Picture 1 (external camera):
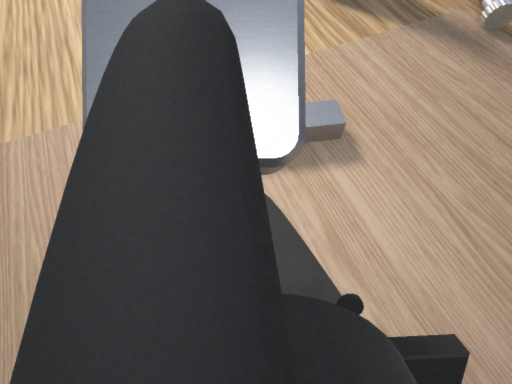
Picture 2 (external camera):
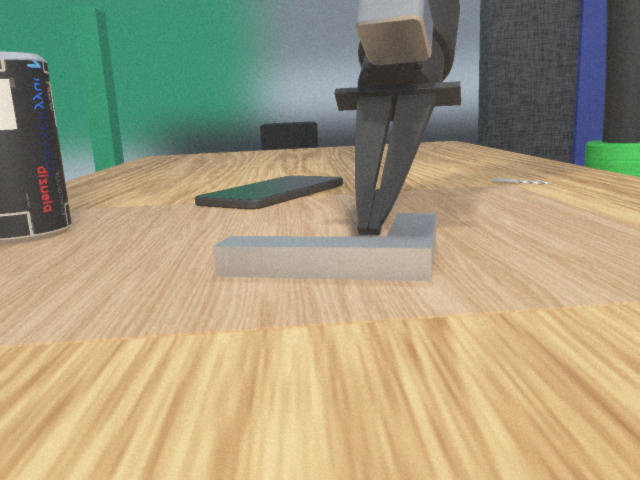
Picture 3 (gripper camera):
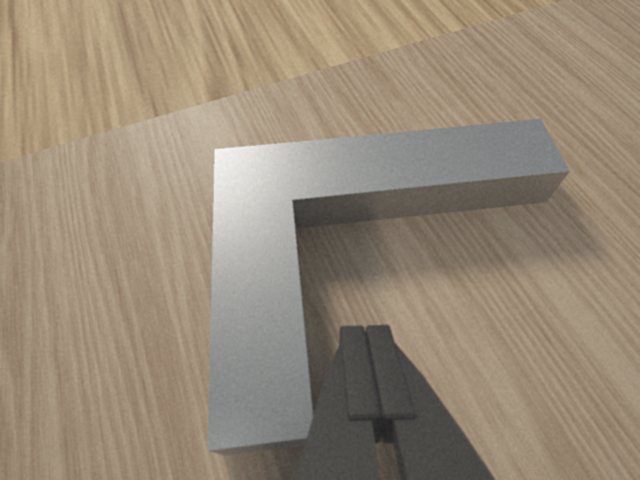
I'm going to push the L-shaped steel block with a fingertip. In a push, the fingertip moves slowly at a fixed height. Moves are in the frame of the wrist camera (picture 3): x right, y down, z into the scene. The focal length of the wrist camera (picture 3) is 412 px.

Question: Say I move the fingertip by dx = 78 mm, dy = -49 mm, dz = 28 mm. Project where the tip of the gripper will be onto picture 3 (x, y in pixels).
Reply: (601, 161)

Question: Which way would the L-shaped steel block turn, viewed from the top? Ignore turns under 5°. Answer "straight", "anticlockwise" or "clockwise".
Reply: straight

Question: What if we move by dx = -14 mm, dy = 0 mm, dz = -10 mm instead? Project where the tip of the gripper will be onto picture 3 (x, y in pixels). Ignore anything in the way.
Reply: (307, 347)

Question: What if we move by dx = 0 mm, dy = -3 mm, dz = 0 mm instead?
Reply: (364, 322)

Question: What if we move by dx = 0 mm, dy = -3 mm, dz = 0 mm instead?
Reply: (364, 324)
